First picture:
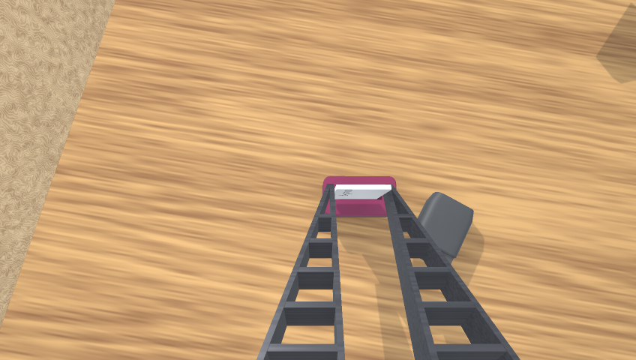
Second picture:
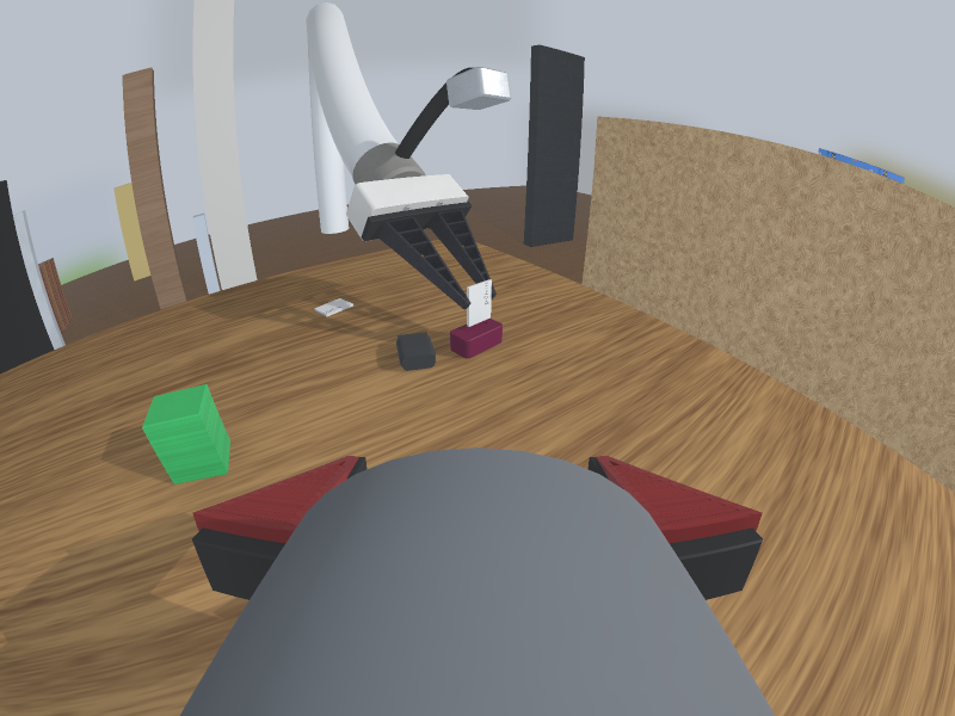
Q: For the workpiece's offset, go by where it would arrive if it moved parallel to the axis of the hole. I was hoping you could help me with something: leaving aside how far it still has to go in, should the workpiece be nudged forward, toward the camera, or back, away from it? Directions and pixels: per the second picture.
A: forward
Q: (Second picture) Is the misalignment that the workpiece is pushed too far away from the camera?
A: Yes
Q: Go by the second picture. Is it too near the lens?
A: No
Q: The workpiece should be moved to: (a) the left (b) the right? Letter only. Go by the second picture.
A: a
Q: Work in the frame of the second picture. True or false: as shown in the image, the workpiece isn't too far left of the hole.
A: True
